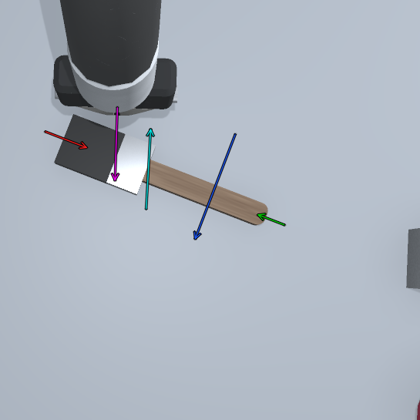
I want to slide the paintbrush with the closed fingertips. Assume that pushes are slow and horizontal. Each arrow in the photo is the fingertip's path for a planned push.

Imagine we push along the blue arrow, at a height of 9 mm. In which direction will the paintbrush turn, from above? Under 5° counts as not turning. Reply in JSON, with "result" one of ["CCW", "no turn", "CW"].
{"result": "CW"}
